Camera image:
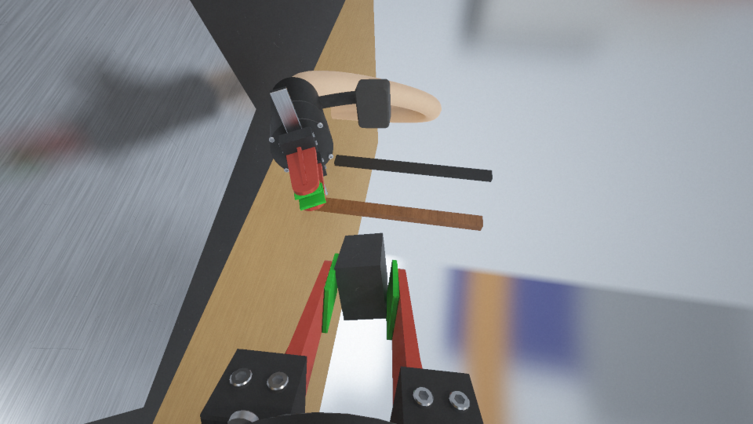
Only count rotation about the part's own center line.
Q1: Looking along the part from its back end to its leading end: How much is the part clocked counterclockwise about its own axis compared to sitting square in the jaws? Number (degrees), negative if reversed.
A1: 12.8

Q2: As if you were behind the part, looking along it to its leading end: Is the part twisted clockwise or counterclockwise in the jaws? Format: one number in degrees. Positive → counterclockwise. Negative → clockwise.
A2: 12.8

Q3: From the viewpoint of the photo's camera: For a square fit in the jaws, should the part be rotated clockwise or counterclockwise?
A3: clockwise
